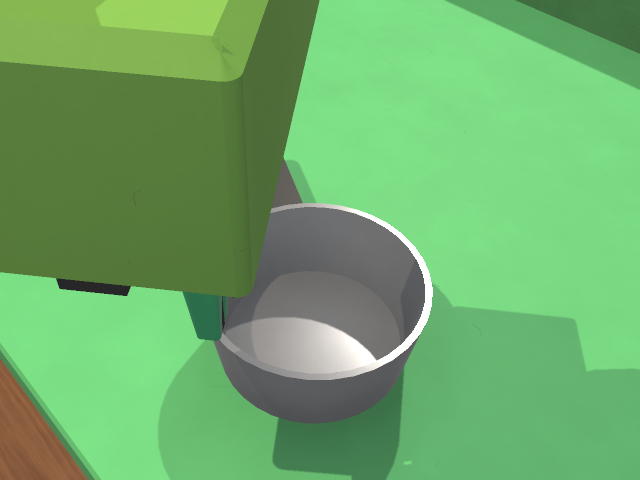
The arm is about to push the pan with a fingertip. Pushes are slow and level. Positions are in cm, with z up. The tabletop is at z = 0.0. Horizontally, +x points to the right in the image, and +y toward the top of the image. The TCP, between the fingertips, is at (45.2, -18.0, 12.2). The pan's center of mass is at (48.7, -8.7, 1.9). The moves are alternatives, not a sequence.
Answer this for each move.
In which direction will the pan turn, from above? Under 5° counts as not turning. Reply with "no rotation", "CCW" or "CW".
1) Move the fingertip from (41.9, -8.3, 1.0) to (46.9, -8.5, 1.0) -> no rotation
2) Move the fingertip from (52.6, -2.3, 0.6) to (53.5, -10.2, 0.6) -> CW
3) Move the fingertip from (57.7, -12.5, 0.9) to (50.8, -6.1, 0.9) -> CCW
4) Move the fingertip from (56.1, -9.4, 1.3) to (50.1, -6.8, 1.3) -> CCW
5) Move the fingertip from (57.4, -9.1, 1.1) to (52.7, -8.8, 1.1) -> no rotation
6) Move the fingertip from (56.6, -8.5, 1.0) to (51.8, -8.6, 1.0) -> no rotation
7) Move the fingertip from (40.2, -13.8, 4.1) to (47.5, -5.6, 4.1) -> CW
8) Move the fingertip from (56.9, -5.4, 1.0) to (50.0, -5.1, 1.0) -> CCW
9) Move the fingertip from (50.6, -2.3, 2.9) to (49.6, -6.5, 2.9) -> no rotation
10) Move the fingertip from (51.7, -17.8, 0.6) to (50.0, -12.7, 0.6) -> no rotation
